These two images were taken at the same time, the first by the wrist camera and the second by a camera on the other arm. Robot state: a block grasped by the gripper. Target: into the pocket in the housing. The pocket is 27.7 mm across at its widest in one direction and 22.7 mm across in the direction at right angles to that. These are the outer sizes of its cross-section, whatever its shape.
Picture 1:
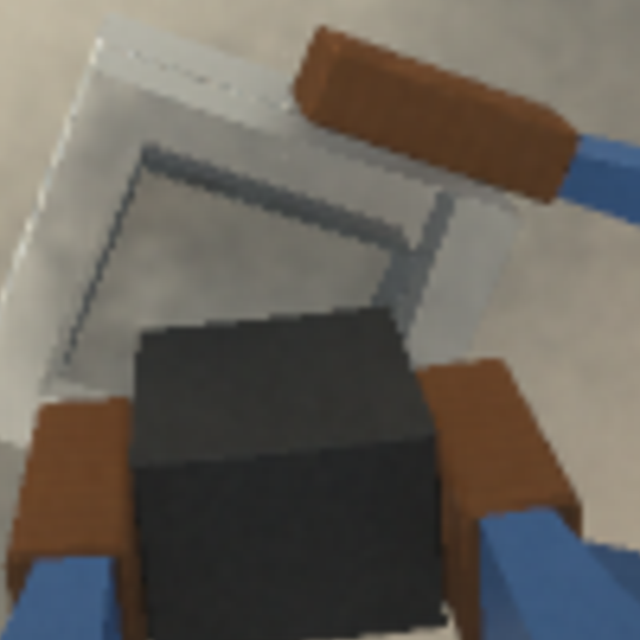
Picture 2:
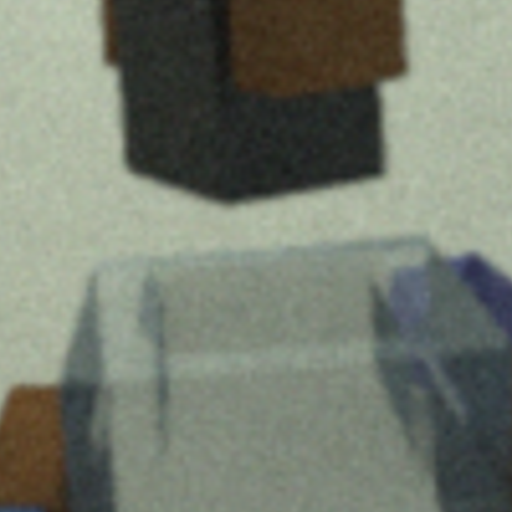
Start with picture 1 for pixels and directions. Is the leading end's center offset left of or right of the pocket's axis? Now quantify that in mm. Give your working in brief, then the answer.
Leading end at (270, 405), pocket at (238, 328)
Gap along the axis ≈ 13.3 mm
Pushed straight in, it lands at (263, 352)
Its miss has a component of 21.1 px right
Scale that way ≈ 10.63 px/mm
Offset = 21.1 / 10.63 = 2.0 mm
=> 2.0 mm right
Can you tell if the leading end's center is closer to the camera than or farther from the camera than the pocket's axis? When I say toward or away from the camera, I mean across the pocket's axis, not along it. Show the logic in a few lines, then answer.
Picture 1: leading end at (270, 405), pocket at (238, 328)
Picture 2: leading end at (250, 177), pocket at (272, 299)
Let g be the gap along the axis, d the offset away from picture 1's camera, and s the offset to the right in picture 1
s ≈ 2.0 mm
In picture 1 it looks 7.1 mm out along the axis: 0.35 g + 0.94 d - 0.02 s = 7.1
In picture 2 it looks 11.9 mm out along the axis: 0.96 g - 0.14 d - 0.24 s = 11.9
Solving: g = 13.3 mm, d = 2.7 mm
=> Farther
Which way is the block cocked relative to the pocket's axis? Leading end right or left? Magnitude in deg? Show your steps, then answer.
Leading end at (270, 405)
20 mm back along its center line: (285, 503)
If it were straight, that would be at (285, 503)
The difference has a component of 0.0 px left
At about 13.29 px/mm, that's 0.0 / 13.29 = 0.0 mm
Its back end leans asin(0.0 / 20) = 0° that way
=> 0°
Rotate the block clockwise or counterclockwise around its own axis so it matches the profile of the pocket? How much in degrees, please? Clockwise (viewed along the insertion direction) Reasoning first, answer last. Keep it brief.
Across its leading end, its midline runs from (146, 416) to (394, 391)
Matched to the pocket, that would run from (153, 366) to (385, 440)
So it's rolled about 26° counterclockwise
=> 26° clockwise
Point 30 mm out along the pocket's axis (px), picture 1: (253, 458)
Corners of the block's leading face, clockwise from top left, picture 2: (124, 173), (271, 151), (387, 178), (223, 208)
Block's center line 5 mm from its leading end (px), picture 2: (246, 126)
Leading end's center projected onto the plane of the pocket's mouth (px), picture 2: (258, 309)
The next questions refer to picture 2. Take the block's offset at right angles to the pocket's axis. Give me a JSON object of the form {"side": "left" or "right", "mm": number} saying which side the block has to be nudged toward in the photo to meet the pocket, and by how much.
{"side": "right", "mm": 1.4}
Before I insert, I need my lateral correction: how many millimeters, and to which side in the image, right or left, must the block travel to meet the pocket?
1.4 mm, right
